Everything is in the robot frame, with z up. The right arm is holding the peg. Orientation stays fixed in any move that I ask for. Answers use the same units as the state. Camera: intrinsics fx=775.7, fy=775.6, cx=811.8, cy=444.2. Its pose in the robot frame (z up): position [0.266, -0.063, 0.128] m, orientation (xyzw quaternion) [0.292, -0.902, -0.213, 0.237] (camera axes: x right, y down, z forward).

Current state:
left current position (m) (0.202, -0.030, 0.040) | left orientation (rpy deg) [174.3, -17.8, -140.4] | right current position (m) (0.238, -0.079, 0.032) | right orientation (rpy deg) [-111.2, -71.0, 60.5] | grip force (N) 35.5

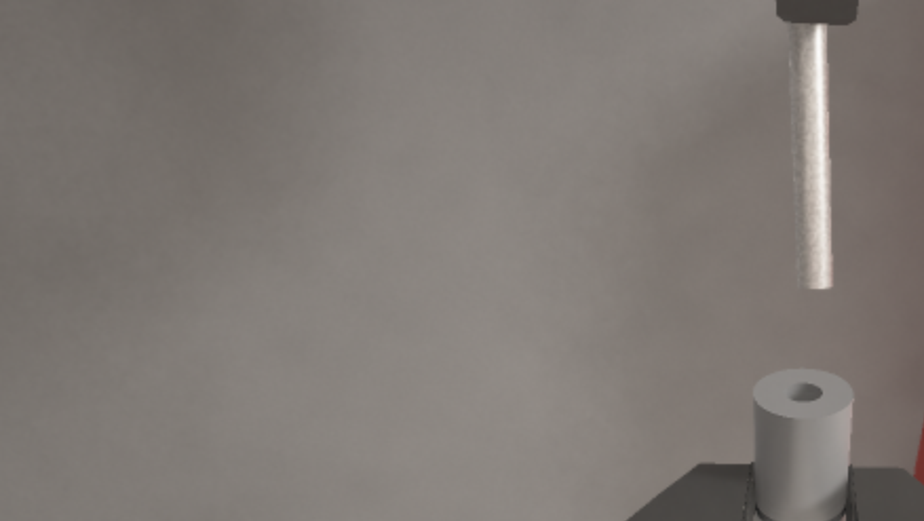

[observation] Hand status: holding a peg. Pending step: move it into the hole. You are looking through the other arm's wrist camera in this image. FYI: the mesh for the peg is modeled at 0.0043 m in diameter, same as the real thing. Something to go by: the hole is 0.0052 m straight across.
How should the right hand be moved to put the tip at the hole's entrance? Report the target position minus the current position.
(-0.009, 0.012, -0.001)
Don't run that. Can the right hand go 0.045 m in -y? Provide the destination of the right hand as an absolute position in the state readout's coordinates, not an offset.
(0.238, -0.124, 0.032)
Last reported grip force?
35.5 N
